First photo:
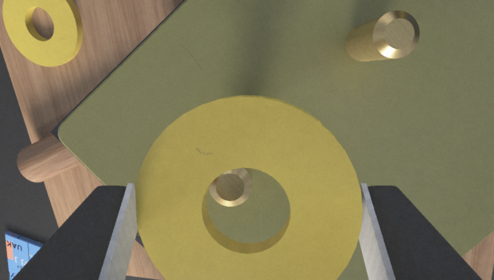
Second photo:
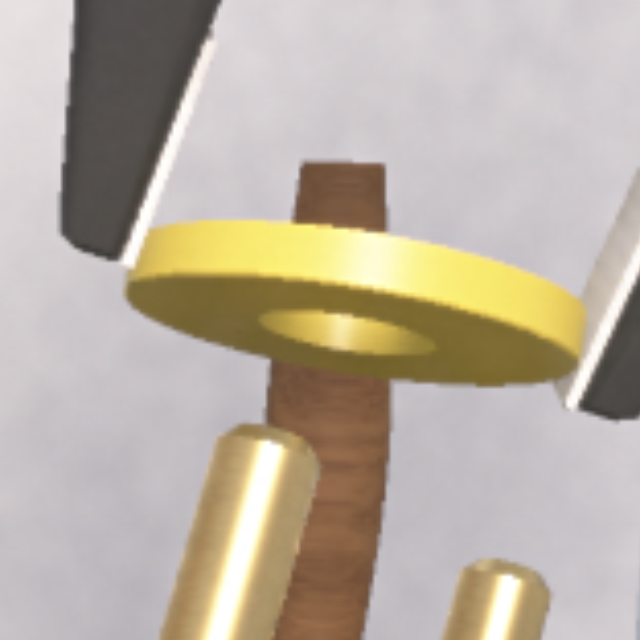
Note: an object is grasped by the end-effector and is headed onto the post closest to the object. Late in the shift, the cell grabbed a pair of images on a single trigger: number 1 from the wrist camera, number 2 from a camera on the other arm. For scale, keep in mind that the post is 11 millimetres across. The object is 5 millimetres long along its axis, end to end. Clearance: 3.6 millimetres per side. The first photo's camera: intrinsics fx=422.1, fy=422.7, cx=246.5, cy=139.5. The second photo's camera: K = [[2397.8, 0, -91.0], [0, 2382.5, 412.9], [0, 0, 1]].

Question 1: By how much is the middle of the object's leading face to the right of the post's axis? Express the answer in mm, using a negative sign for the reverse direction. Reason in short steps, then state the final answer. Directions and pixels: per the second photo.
Leading end at [346, 333], post at [273, 433]
Gap along the axis ≈ 12.2 mm
Pushed straight on, it lands at [314, 446]
Its miss has a component of 42.9 px right
Scale that way ≈ 9.96 px/mm
Offset = 42.9 / 9.96 = 4.3 mm
=> 4.3
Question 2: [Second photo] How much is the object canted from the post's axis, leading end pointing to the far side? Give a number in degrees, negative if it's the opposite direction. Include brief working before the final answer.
Leading end at [346, 333]
10 mm back along its center line: [362, 240]
If it were straight, that would be at [371, 242]
The difference has a component of 0.7 px to the near side
At about 2.53 px/mm, that's 0.7 / 2.53 = 0.3 mm
Its tail end leans asin(0.3 / 10) = 2° that way, so its leading end points to the far side
=> 2
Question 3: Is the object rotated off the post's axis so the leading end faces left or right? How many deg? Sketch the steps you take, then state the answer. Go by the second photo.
Leading end at [346, 333]
10 mm back along its center line: [362, 240]
If it were straight, that would be at [371, 242]
The difference has a component of 9.6 px left
At about 9.85 px/mm, that's 9.6 / 9.85 = 1.0 mm
Its tail end leans asin(1.0 / 10) = 6° that way, so its leading end points right
=> 6° right
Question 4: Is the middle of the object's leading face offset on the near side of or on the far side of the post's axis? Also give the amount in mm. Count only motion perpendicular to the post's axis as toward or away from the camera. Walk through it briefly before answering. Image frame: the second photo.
The second photo: leading end at [346, 333], post at [273, 433]
The first photo: leading end at [248, 203], post at [230, 187]
Let g be the gap along the axis, d the offset away from the second photo's camera, and s the offset to the right in the second photo
s ≈ 4.3 mm
In the second photo it looks 11.9 mm out along the axis: 0.98 g - 0.18 d = 11.9
In the first photo it looks 2.8 mm out along the axis: 0.27 g - 0.96 d + 0.07 s = 2.8
Solving: g = 12.3 mm, d = 0.9 mm
=> 0.9 mm to the far side
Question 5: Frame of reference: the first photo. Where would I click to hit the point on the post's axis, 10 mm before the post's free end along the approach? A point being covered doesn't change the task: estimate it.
[228, 199]
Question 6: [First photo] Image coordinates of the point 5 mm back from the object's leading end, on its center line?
[245, 210]
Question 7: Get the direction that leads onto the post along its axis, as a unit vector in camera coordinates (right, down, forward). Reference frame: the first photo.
[0.00, -0.16, 0.99]
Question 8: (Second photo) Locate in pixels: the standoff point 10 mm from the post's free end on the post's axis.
[299, 341]
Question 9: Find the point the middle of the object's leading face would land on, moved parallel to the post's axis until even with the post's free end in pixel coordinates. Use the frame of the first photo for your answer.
[248, 187]
